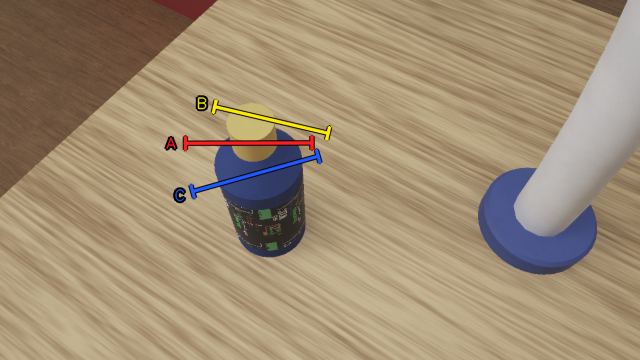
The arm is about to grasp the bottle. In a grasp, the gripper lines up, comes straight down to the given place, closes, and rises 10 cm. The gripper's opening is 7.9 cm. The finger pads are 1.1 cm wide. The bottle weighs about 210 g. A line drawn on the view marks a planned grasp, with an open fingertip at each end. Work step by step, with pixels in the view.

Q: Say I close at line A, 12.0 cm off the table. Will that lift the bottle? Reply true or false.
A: Open fingertips: (185, 143) and (311, 142)
Way in: clear.
The fingers overlap it by 2.2 cm from their tips.
Width at the pads: 2.8 cm
Once gripped, the pads press on it head-on.
Weight: about 210 g
Center of mass: (264, 190), 0.0 cm horizontally from the middle of where it's gripped
The pads can hold that.
Answer: true
